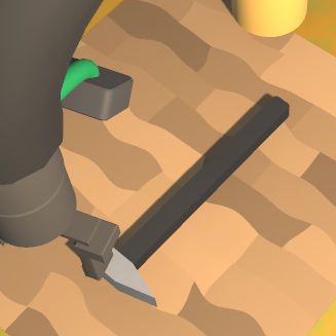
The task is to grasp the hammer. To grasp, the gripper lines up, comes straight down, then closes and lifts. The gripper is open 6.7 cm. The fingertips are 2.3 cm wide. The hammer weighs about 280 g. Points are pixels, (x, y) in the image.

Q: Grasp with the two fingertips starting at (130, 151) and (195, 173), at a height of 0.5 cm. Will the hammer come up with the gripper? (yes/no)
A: no
